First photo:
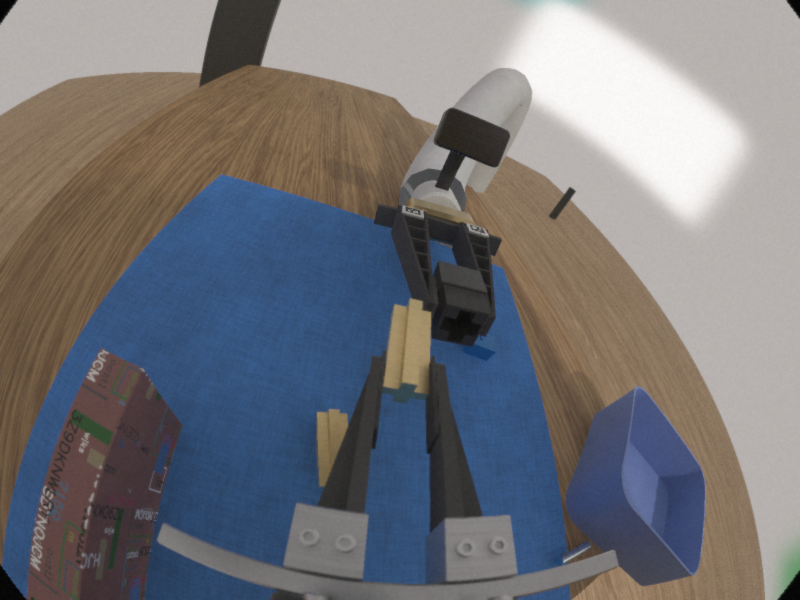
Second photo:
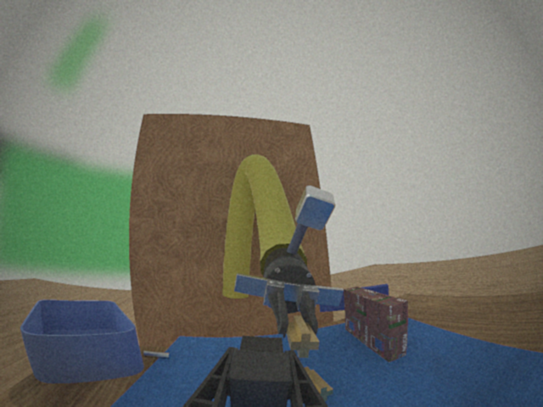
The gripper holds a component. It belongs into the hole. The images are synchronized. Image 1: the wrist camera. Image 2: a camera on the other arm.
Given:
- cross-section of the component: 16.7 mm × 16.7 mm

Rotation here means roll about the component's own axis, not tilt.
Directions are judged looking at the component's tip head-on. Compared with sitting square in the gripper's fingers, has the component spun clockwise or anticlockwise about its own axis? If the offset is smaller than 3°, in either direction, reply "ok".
anticlockwise

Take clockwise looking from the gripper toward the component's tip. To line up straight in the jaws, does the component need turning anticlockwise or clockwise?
anticlockwise
